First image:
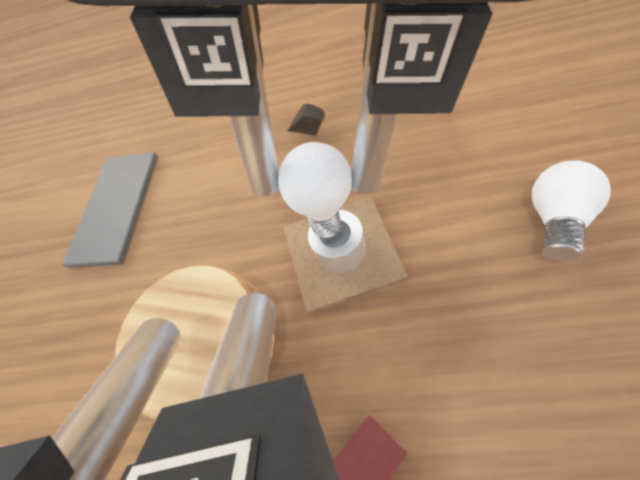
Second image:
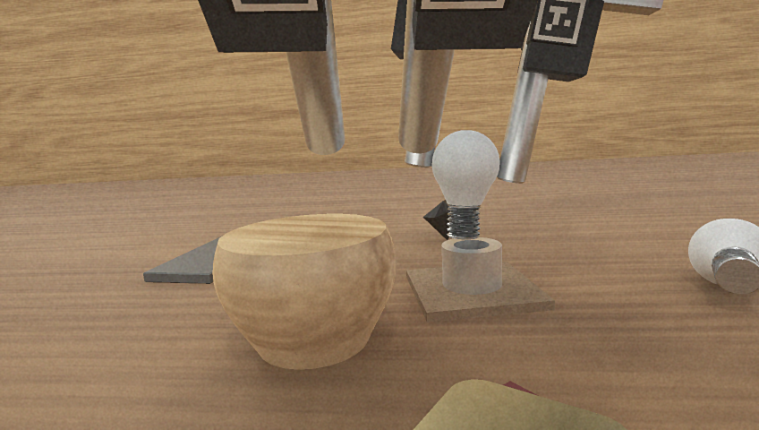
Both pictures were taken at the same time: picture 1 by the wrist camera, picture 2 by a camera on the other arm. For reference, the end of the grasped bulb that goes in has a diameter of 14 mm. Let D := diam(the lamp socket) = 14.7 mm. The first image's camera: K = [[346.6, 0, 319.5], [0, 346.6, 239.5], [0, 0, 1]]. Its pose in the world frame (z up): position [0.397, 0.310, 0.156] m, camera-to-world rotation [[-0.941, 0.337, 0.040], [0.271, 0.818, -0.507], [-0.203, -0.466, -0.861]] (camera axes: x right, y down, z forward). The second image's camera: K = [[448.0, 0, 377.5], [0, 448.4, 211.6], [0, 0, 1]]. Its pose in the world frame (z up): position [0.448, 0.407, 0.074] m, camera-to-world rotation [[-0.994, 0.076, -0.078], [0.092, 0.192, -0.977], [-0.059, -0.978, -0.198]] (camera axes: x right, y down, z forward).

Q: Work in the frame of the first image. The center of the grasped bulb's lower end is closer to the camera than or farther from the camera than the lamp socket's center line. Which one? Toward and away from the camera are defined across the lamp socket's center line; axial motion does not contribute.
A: Farther
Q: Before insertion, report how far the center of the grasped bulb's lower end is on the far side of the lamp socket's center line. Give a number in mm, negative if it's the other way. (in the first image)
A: 3.3
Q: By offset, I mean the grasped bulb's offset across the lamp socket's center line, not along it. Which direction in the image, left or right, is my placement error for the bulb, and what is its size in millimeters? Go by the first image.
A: Left, 2.4 mm
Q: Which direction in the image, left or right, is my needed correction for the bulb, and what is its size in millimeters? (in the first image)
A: Right, 2.4 mm
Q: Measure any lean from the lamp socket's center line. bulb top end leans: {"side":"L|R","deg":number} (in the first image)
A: {"side":"R","deg":4}
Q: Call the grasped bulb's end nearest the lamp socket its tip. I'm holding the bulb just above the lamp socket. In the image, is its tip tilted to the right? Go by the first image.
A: No
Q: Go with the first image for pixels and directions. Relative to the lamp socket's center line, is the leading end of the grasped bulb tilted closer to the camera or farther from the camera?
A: Closer
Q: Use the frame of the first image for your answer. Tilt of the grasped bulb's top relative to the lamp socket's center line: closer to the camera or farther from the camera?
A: Farther
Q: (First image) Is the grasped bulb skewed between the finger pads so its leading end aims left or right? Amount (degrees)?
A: Right, 9°
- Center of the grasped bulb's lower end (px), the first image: (326,225)
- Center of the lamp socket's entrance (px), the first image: (334,233)
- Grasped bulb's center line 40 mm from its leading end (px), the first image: (310,162)
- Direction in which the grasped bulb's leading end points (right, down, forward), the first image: [0.16, 0.52, 0.84]
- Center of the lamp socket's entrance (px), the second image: (471,244)
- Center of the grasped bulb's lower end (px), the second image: (463,236)
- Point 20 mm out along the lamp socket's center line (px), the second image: (470,197)
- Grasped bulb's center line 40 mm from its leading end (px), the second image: (466,140)
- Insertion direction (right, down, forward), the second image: [0.06, 0.98, 0.20]
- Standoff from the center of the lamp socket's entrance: 2.9 mm
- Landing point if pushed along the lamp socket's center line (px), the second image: (463,242)
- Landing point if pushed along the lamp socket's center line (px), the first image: (327,228)
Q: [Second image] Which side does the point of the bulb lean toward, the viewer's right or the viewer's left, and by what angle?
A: The viewer's left, 3°
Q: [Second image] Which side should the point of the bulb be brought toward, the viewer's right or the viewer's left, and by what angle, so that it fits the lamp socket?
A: The viewer's right, 3°
